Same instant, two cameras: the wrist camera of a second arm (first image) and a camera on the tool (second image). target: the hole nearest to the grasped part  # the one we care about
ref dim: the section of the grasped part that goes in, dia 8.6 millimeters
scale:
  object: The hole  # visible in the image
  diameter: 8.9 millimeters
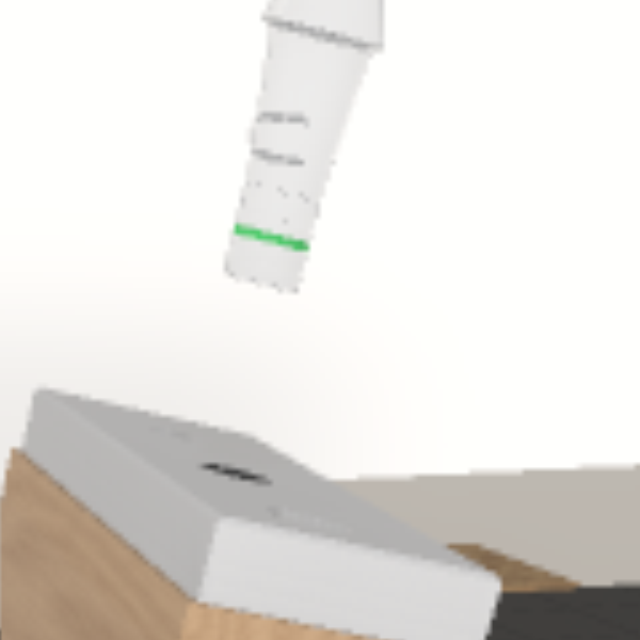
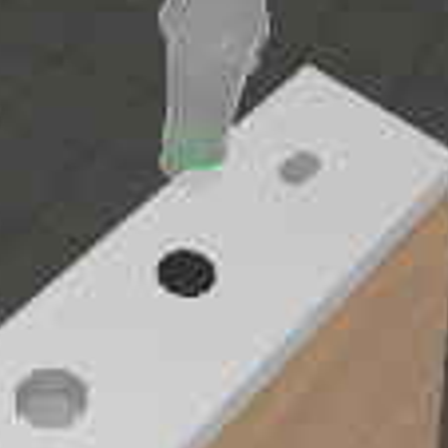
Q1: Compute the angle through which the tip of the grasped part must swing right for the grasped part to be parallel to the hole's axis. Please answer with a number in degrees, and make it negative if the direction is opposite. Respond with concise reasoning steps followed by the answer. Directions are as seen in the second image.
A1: Tip at (191, 167)
20 mm back along its center line: (208, 59)
If it were straight, that would be at (207, 59)
The difference has a component of 0.8 px right
At about 7.98 px/mm, that's 0.8 / 7.98 = 0.1 mm
Its tail end leans asin(0.1 / 20) = 0° that way
Answer: 0
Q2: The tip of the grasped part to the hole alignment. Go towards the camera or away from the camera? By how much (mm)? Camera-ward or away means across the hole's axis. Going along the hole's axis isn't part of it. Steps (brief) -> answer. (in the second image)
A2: The second image: tip at (191, 167), hole at (186, 273)
The first image: tip at (259, 283), hole at (234, 473)
Let g be the gap along the axis, d the offset away from the second image's camera, and s the offset to the right in the second image
s ≈ -1.5 mm
In the second image it looks 14.3 mm out along the axis: 0.63 g + 0.78 d = 14.3
In the first image it looks 20.3 mm out along the axis: 0.99 g + 0.06 d + 0.08 s = 20.3
Solving: g = 20.5 mm, d = 1.8 mm
Answer: 1.8 mm towards
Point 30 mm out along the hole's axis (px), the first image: (303, 198)
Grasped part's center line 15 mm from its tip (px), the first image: (295, 141)
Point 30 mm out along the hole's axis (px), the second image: (209, 130)
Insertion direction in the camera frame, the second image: [-0.12, 0.66, 0.74]
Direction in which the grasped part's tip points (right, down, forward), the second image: [-0.12, 0.66, 0.74]
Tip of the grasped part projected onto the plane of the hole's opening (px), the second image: (177, 261)
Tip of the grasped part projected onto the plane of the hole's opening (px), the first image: (214, 467)
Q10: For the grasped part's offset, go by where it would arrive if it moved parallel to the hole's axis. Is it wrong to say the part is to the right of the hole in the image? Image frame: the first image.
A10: Yes
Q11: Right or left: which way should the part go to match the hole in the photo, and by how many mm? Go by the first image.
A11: Right, 2.5 mm
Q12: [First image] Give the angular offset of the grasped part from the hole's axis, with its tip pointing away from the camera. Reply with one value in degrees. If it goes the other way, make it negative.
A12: 0
